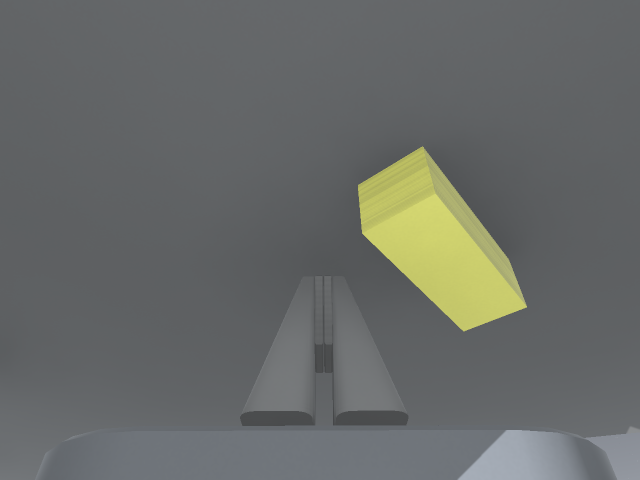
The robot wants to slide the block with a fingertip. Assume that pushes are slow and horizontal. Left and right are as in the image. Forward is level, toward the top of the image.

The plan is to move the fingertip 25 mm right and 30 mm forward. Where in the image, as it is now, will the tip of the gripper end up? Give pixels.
(414, 224)

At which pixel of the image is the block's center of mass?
(445, 248)

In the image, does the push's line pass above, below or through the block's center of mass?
Above it

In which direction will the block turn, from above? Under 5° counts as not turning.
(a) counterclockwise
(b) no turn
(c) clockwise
c
